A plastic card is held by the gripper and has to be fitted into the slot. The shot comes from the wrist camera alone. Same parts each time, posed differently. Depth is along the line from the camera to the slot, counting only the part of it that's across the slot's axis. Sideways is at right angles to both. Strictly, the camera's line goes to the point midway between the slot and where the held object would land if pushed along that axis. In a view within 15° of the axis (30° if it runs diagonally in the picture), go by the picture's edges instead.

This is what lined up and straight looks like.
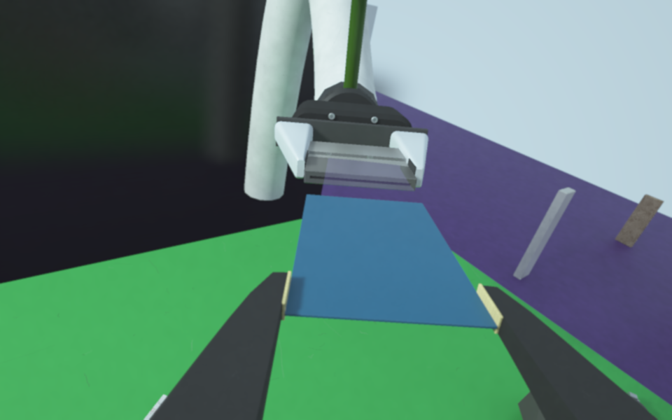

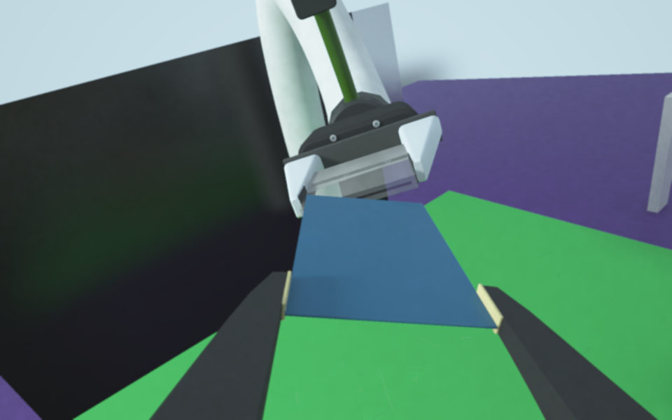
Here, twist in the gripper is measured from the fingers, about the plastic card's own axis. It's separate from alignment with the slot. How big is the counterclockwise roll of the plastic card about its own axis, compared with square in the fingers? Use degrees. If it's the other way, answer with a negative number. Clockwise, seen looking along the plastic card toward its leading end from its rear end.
0
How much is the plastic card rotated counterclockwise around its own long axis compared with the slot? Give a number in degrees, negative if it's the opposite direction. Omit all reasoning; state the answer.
-24
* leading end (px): (364, 199)
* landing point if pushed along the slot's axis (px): (364, 192)
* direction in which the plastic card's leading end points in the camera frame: [-0.01, -0.38, 0.92]

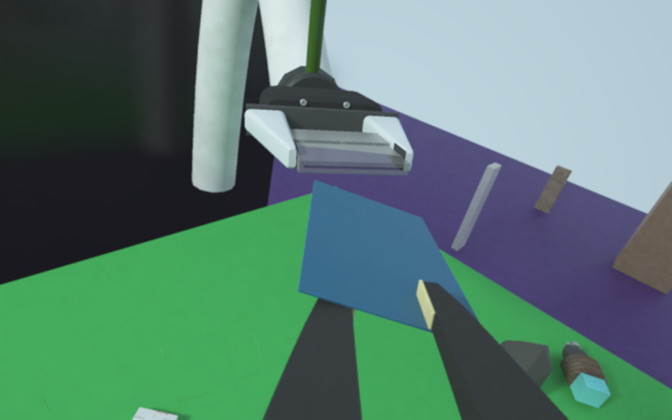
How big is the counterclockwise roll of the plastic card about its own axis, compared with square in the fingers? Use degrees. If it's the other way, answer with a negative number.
-16
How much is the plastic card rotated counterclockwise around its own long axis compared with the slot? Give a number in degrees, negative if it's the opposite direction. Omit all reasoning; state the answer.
-16
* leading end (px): (369, 199)
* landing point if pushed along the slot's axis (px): (354, 178)
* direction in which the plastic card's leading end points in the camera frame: [-0.01, -0.38, 0.92]

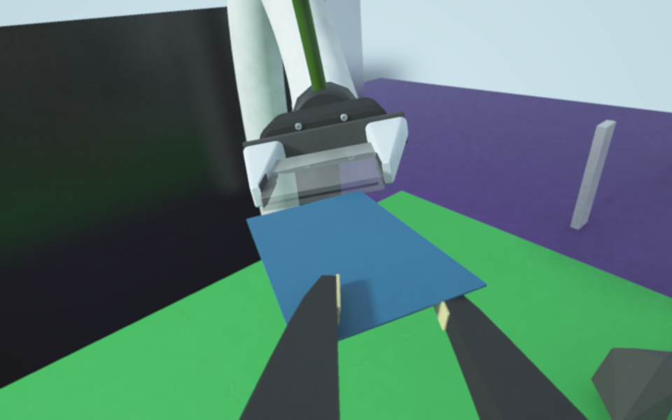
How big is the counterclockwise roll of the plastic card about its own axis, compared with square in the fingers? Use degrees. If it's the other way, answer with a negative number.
12
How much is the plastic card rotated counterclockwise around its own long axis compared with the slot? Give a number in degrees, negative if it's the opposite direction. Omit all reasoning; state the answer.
-4
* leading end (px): (305, 204)
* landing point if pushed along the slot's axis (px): (307, 197)
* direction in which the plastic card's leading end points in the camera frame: [-0.35, -0.34, 0.87]

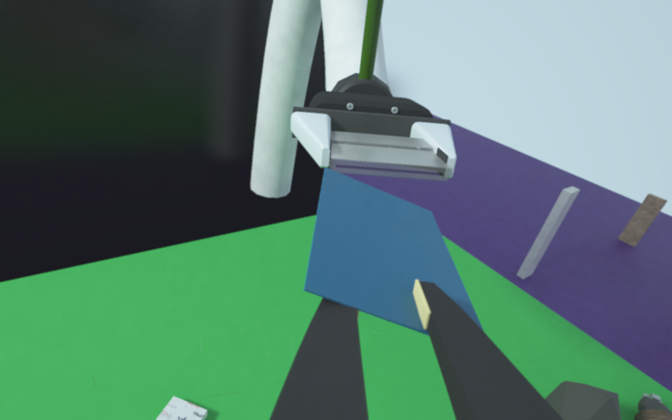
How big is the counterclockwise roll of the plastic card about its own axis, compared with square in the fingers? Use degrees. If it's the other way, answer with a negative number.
-19
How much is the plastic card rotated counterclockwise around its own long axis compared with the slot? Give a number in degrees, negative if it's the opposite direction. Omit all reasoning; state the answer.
-19
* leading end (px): (379, 190)
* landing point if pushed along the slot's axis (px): (374, 178)
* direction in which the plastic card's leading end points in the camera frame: [0.03, -0.44, 0.90]

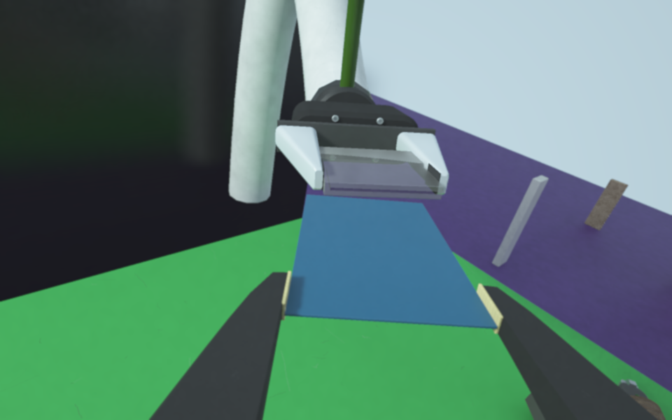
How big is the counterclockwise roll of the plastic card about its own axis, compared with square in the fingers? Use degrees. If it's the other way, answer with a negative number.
0
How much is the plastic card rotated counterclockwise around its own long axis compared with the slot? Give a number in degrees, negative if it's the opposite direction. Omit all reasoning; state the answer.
-1
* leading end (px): (364, 199)
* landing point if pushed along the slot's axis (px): (360, 190)
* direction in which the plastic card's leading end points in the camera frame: [-0.01, -0.38, 0.92]

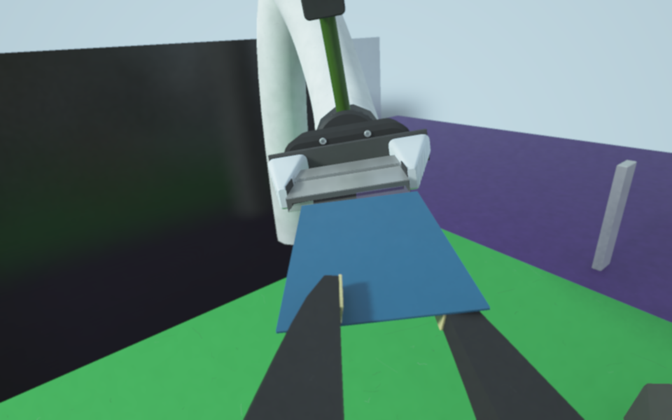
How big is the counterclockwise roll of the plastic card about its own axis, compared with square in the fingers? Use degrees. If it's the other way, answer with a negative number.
12
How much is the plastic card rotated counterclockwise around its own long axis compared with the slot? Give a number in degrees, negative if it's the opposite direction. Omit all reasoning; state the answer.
-2
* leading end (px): (359, 199)
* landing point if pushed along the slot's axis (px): (358, 195)
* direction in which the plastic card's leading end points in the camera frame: [-0.01, -0.38, 0.92]

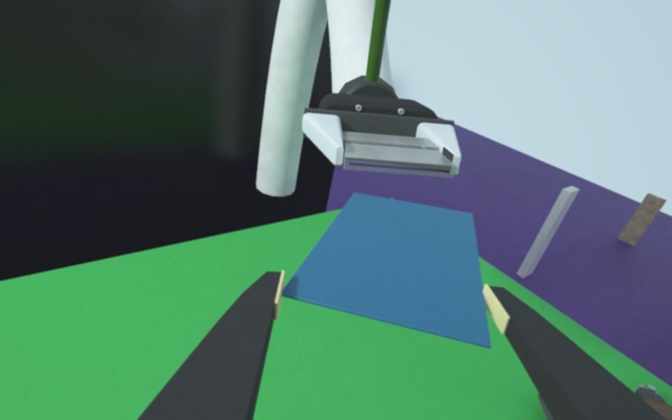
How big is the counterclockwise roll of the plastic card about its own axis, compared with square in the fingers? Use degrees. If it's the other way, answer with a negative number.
0
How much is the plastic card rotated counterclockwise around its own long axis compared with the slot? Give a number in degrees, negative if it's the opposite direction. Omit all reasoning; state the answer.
0
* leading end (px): (411, 203)
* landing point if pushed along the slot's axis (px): (398, 179)
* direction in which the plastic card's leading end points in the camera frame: [0.28, -0.36, 0.89]
